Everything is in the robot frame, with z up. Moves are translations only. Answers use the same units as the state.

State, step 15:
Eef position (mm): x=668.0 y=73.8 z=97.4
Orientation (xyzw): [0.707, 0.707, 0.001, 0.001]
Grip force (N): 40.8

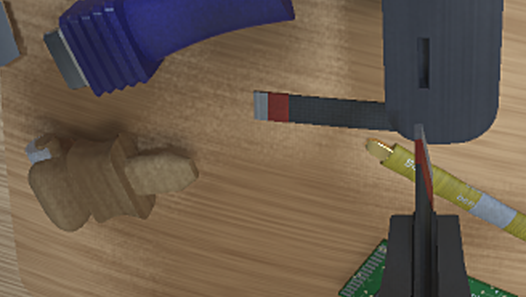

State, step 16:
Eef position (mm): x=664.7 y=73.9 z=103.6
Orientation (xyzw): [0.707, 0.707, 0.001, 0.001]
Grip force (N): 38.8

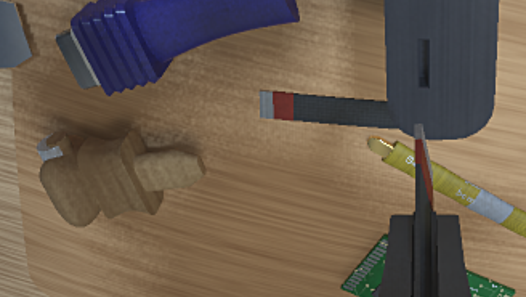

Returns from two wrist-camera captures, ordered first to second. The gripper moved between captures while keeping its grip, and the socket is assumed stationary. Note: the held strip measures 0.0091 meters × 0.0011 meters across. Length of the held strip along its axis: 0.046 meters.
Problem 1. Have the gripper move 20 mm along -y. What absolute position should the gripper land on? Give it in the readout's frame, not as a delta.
x=664.7 y=53.9 z=103.6
